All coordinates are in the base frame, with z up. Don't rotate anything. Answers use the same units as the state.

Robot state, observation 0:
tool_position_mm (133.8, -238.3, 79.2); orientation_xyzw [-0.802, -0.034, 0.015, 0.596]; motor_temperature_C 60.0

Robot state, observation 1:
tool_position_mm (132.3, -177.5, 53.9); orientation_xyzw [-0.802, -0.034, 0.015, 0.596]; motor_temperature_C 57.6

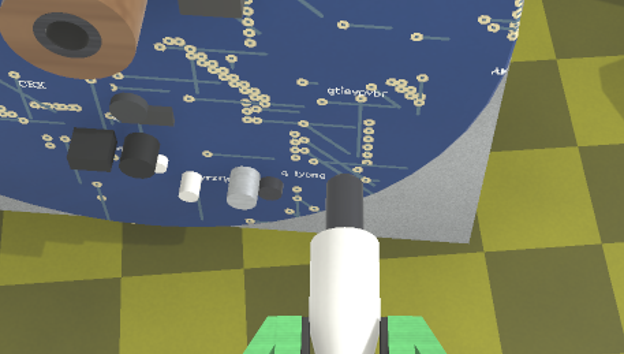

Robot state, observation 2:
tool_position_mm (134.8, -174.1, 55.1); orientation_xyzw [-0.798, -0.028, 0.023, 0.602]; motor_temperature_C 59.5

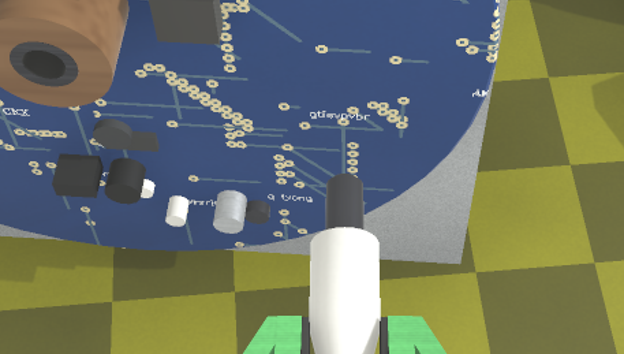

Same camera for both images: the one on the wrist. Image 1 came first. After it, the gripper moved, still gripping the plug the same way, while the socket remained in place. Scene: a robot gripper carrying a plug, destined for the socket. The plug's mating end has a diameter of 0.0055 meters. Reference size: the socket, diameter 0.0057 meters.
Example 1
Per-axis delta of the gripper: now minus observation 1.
(2.5, 3.4, 1.2)
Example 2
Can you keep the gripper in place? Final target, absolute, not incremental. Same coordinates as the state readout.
(134.8, -174.1, 55.1)
